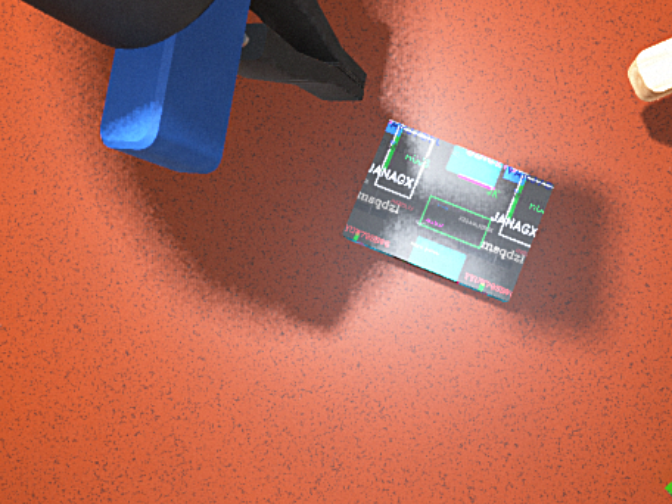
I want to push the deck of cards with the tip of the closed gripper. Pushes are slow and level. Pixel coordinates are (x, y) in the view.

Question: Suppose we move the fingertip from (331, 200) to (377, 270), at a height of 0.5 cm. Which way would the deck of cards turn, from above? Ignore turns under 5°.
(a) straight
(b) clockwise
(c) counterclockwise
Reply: c
